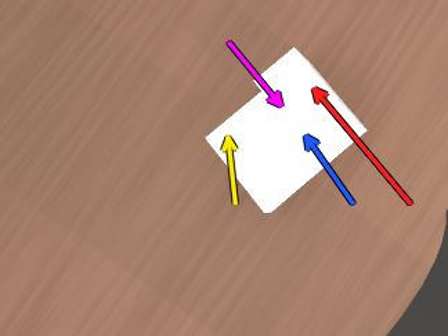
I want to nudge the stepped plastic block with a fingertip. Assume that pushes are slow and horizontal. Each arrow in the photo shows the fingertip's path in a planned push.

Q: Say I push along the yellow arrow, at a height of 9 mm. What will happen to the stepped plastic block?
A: It slides, and turns clockwise by about 25° (seen from above).
